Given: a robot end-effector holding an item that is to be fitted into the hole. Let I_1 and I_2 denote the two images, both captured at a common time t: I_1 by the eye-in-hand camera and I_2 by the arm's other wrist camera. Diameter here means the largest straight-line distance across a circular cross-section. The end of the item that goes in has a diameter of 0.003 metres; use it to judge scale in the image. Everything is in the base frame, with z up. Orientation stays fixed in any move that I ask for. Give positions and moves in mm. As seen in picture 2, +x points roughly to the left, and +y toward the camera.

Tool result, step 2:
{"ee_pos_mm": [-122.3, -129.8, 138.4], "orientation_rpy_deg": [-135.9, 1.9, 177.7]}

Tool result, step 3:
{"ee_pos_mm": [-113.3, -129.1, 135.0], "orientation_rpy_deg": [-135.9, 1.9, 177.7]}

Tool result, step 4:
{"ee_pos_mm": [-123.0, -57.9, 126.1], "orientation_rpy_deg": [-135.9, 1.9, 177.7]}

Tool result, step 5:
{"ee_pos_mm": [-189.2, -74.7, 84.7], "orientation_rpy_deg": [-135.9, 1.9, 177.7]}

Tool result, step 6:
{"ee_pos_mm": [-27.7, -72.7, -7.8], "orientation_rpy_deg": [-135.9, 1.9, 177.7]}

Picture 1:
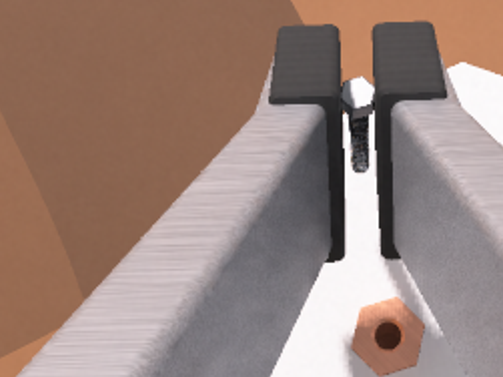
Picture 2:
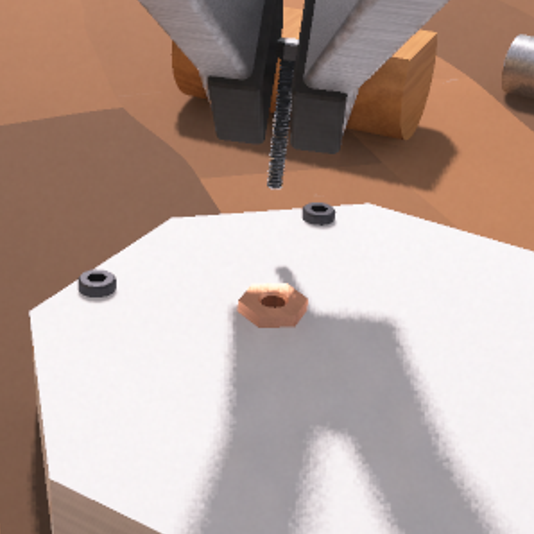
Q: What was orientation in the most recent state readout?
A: [-135.9, 1.9, 177.7]
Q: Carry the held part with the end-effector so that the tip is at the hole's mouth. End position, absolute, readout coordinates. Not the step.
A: [-29.9, -48.6, -16.7]
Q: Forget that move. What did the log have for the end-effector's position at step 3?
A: [-113.3, -129.1, 135.0]
